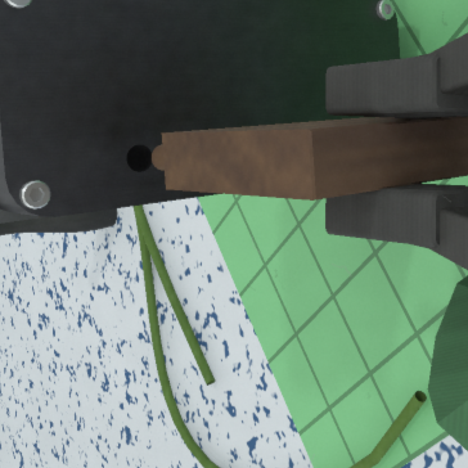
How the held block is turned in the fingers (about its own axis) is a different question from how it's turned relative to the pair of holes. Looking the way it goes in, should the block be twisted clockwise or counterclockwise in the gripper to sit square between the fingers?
It should be twisted clockwise in the gripper.
